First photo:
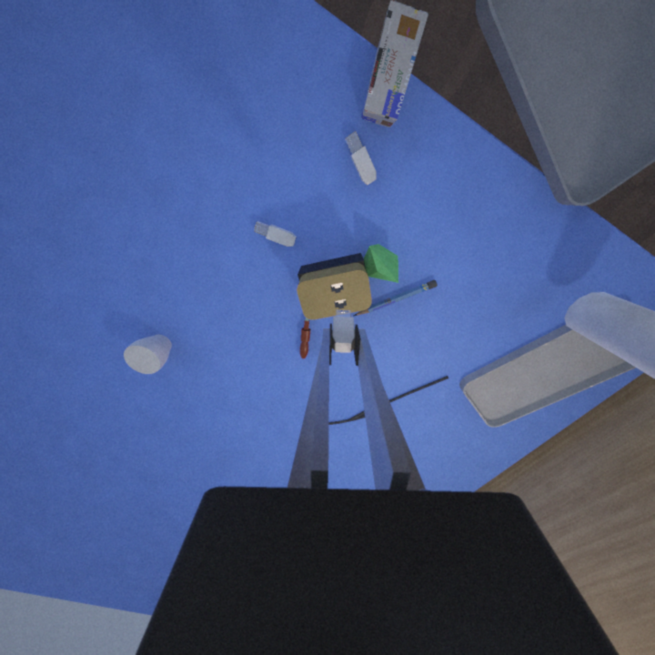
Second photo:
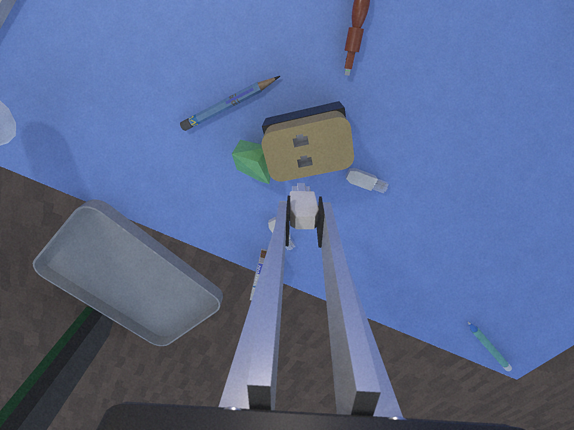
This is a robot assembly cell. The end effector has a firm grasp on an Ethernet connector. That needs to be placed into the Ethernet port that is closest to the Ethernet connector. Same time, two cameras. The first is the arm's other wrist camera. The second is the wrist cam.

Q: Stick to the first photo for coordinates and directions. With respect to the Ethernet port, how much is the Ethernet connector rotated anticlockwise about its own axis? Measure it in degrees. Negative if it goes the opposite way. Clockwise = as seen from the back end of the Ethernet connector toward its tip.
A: -13

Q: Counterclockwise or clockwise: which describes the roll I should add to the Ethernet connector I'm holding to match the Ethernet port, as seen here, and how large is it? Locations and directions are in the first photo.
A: Counterclockwise, 13°.
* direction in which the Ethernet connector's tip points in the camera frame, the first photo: [0.06, -0.52, 0.85]
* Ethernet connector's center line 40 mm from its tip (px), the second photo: [304, 217]
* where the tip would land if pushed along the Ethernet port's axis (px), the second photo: [299, 161]

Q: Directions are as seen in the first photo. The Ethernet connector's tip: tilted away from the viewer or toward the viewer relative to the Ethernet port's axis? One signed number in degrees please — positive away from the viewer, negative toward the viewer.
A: -3
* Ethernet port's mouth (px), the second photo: [304, 162]
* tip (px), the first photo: [343, 313]
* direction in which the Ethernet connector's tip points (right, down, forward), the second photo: [0.01, -0.45, 0.90]
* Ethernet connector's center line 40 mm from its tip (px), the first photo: [343, 341]

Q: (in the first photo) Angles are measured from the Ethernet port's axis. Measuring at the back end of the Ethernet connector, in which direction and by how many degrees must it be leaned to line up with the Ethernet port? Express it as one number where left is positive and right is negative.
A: -2°

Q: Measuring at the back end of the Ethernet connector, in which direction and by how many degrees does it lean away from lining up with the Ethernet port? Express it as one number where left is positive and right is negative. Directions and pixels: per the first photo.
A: +2°
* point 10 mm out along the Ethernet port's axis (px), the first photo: [337, 290]
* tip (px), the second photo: [300, 190]
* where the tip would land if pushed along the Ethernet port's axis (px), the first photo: [341, 288]
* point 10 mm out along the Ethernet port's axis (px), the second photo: [305, 166]
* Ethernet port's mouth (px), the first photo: [337, 287]

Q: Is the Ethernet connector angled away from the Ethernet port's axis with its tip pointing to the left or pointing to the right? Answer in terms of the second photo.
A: left
